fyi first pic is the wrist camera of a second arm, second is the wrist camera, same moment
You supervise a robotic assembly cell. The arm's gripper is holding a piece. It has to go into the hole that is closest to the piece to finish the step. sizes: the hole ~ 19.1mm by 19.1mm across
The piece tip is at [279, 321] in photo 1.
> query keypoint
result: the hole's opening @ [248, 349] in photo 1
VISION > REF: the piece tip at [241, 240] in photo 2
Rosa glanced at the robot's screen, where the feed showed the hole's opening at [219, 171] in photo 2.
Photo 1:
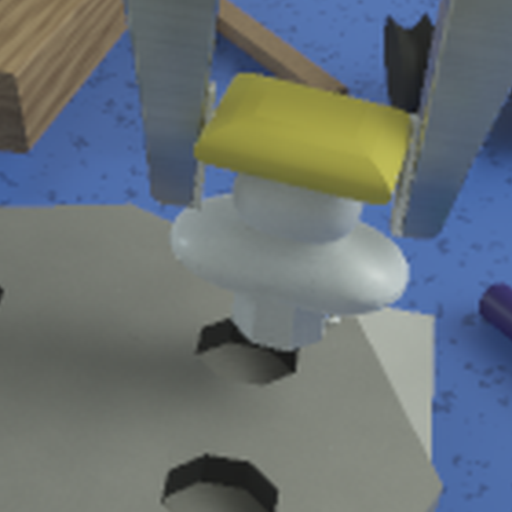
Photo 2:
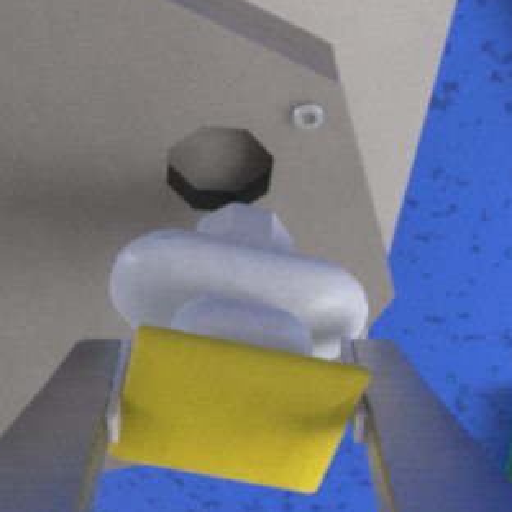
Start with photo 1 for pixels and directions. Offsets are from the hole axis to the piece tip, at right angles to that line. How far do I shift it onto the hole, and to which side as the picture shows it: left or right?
4.7 mm to the left

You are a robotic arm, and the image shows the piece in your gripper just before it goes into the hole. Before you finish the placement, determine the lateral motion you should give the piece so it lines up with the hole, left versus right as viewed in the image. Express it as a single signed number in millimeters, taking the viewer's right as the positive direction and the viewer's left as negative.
-4.7 mm

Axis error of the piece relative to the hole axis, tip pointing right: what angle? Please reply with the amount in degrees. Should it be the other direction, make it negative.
2

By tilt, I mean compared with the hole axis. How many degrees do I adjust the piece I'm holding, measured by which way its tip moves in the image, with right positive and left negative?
-2°

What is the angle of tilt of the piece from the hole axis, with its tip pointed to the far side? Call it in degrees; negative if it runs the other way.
-1

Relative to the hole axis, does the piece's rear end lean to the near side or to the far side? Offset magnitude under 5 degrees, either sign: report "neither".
neither

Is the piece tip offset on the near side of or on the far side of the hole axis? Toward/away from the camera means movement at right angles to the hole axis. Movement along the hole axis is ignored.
Near side

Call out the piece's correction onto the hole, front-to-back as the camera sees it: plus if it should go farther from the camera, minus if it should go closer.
+5.7 mm
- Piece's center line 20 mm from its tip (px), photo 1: [293, 231]
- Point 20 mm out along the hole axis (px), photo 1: [264, 266]
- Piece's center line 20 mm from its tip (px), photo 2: [238, 319]
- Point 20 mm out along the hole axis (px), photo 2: [218, 240]
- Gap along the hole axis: 12.6 mm
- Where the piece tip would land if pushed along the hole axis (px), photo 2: [241, 197]
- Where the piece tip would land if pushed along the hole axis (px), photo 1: [269, 373]
